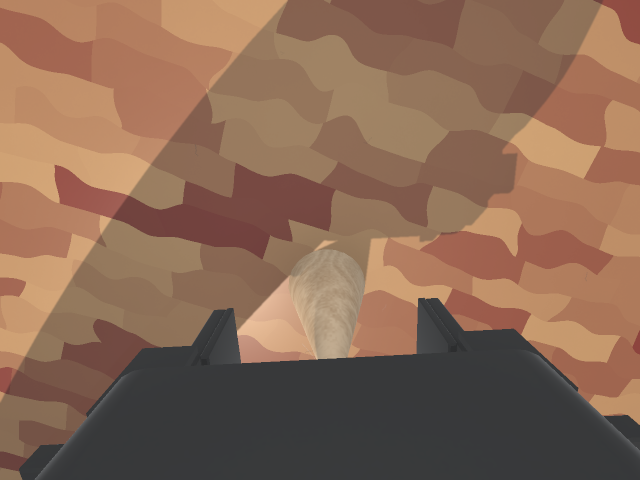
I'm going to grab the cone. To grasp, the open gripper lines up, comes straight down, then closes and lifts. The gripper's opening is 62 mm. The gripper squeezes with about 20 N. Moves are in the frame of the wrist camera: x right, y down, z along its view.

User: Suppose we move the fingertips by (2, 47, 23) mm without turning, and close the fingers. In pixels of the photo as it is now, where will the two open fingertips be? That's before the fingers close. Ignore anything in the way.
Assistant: (255, 433) and (404, 425)

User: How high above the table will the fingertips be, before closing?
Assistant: 53 mm

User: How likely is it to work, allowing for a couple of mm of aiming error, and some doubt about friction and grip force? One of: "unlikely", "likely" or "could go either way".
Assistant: unlikely

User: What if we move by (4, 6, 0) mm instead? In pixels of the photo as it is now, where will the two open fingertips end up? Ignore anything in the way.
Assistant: (250, 355) and (428, 346)

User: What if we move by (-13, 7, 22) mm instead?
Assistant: (221, 339) and (370, 331)

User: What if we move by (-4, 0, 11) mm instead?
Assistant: (235, 328) and (397, 320)

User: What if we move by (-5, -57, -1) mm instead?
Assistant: (224, 174) and (403, 164)
